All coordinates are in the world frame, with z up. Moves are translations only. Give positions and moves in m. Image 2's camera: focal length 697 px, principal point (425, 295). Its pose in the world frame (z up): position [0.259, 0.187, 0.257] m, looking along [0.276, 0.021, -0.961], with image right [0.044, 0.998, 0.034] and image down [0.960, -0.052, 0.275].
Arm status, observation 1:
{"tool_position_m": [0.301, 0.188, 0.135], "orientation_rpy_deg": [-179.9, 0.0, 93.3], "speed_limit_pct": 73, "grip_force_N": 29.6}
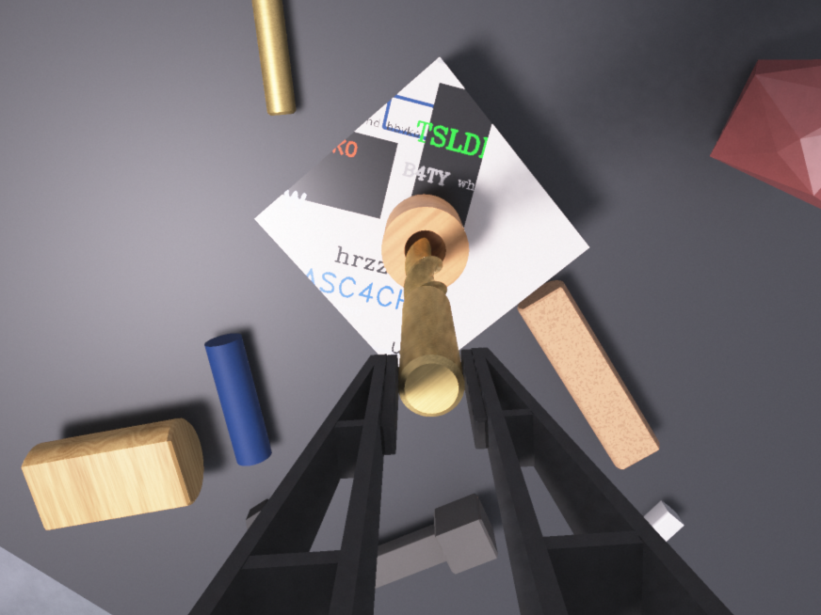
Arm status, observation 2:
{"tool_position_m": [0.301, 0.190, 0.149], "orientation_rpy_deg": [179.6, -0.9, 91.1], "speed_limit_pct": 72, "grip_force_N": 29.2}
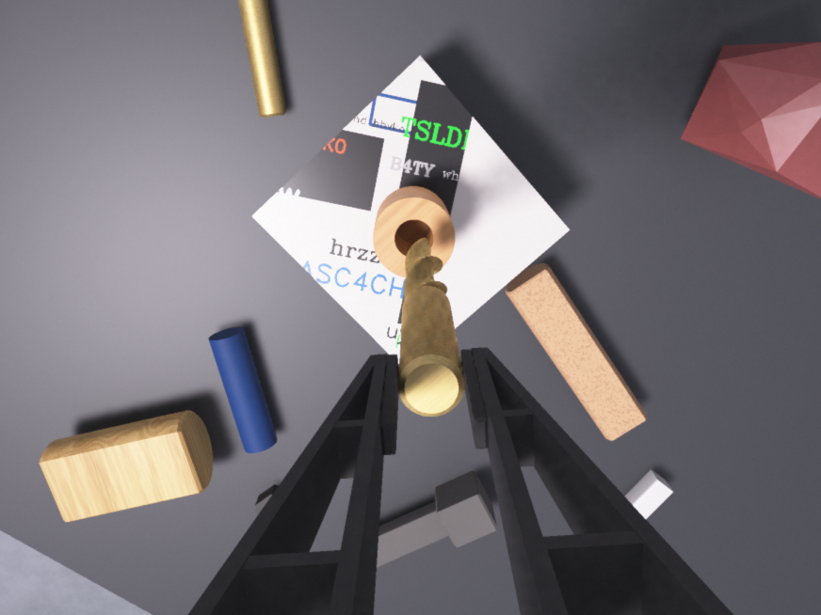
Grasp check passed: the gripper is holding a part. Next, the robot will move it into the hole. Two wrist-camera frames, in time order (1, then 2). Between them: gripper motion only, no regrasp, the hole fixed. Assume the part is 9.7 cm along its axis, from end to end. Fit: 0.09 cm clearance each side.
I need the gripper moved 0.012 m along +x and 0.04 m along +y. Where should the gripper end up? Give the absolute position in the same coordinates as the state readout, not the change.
[0.313, 0.230, 0.149]
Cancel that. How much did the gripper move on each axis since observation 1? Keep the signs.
[0.000, 0.002, 0.014]
